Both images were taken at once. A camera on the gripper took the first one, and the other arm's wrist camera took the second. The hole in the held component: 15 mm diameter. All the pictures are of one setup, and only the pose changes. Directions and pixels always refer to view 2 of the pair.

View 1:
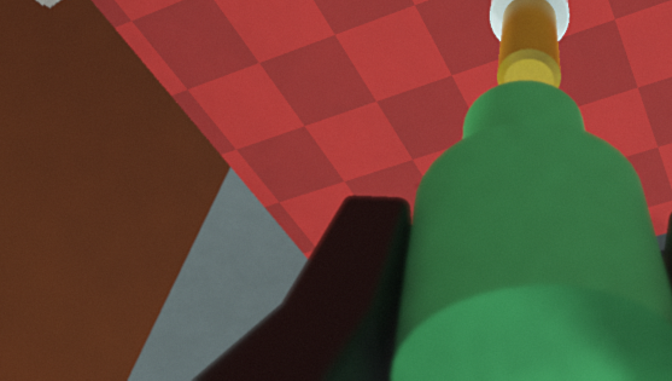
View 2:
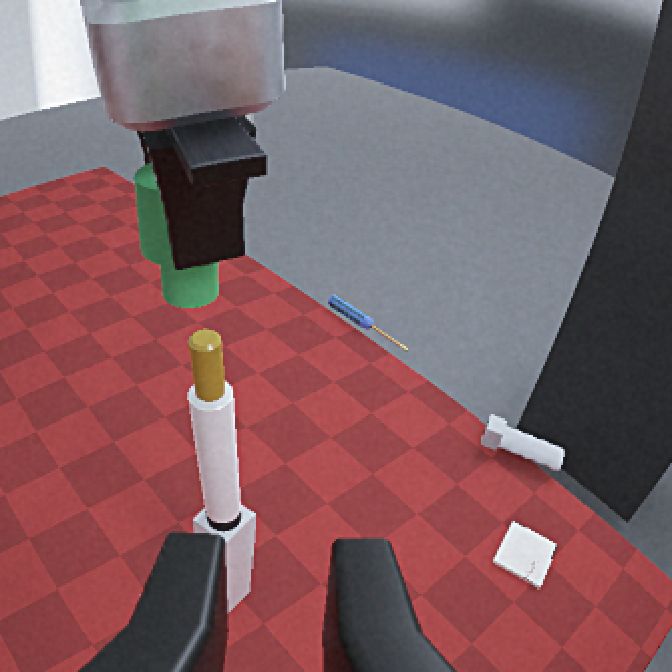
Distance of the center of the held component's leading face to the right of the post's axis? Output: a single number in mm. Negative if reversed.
-4
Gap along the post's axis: 25 mm

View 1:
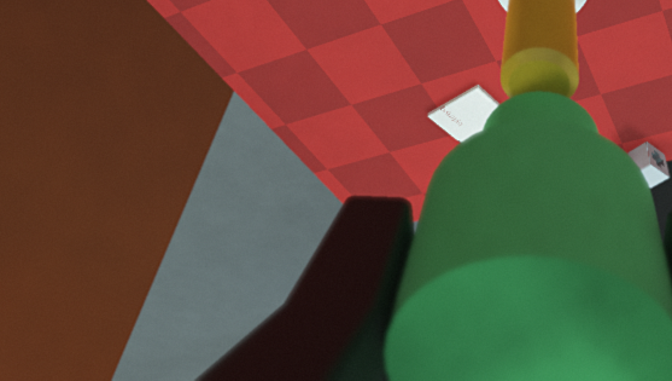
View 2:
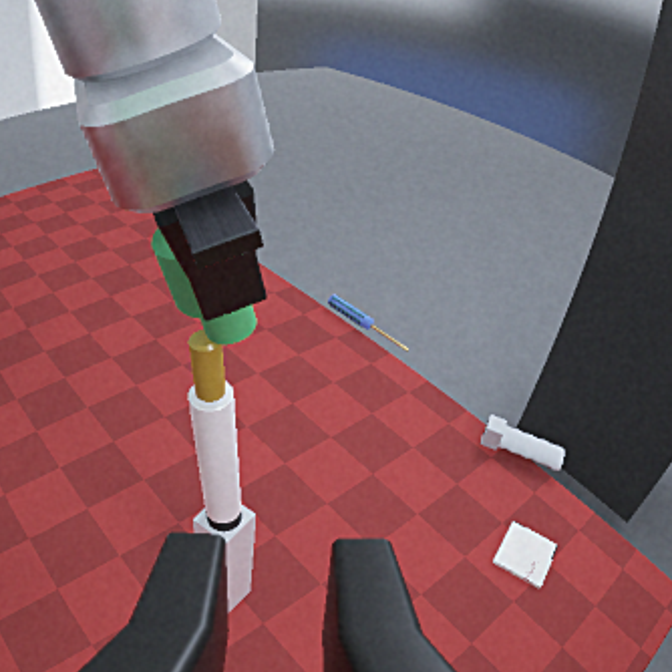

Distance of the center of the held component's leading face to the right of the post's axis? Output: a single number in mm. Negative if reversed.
+11
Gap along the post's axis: 3 mm

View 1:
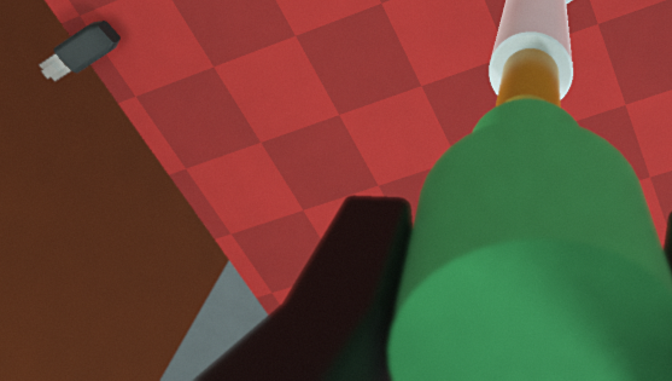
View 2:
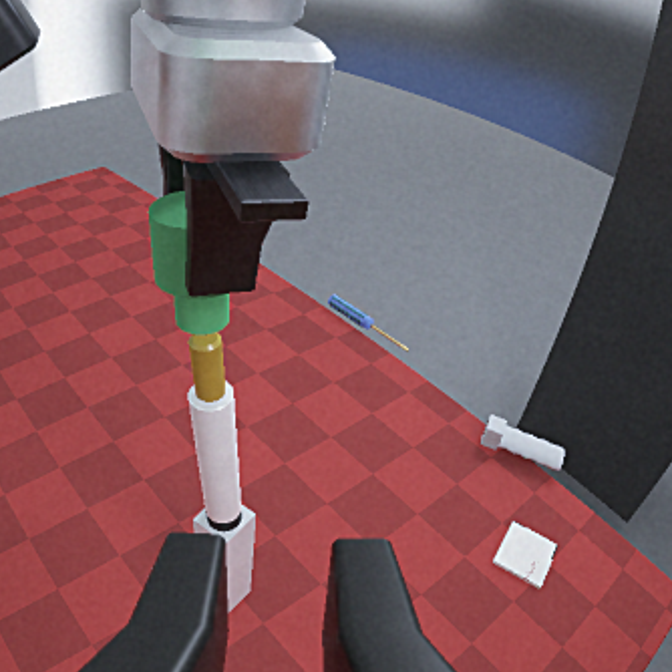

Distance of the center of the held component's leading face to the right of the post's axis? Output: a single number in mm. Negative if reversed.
0
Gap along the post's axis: 9 mm

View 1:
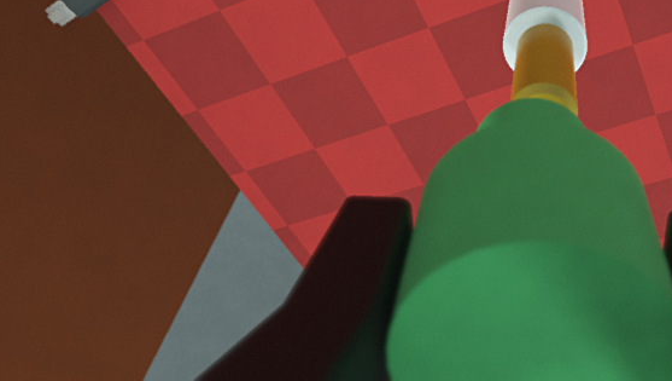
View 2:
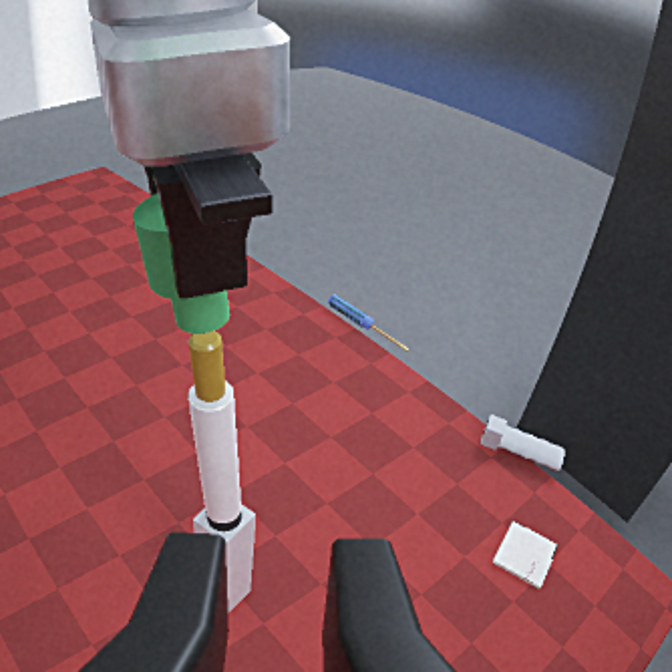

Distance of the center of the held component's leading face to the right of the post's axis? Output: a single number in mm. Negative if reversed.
0
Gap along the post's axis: 12 mm

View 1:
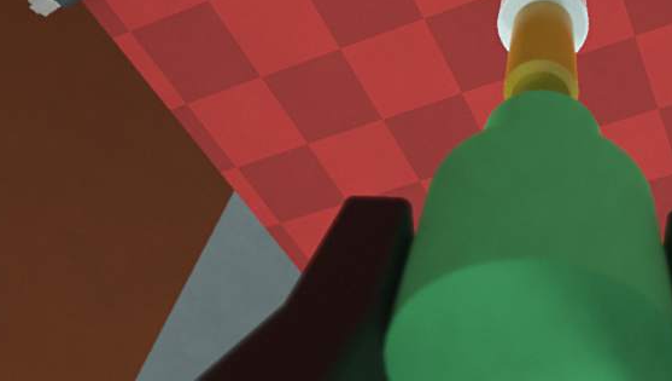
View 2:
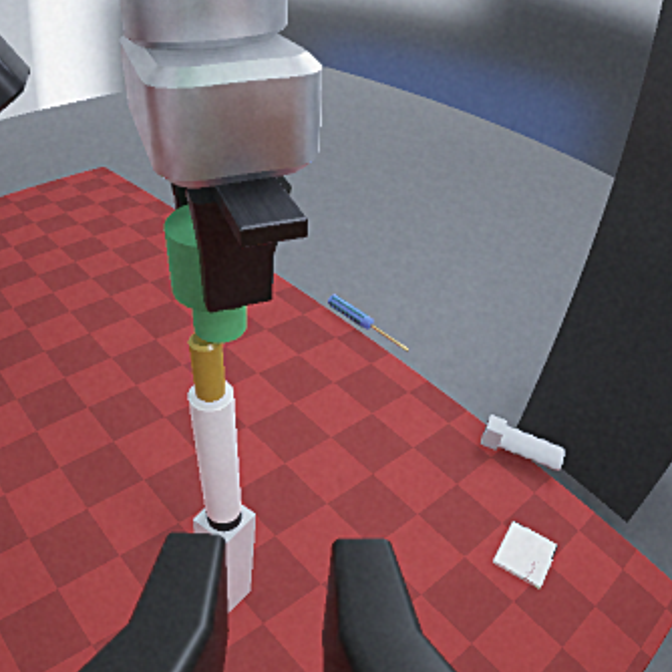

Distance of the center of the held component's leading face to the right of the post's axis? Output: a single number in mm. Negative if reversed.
+7
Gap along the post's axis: 4 mm

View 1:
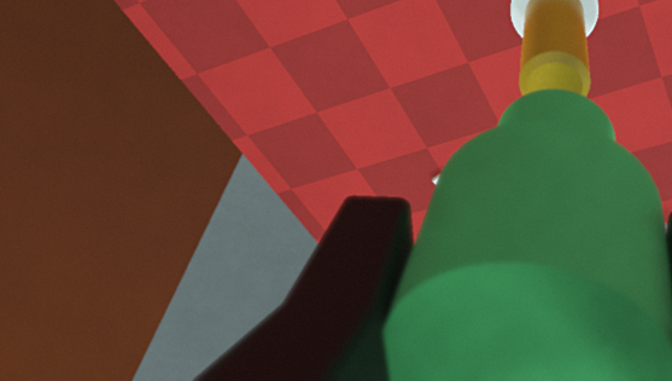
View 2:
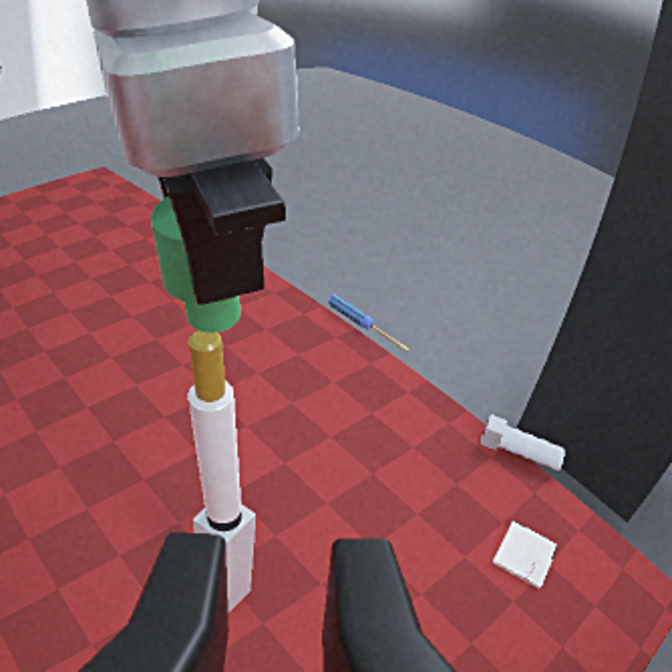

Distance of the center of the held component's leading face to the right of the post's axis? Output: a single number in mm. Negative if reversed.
+5
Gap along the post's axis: 11 mm
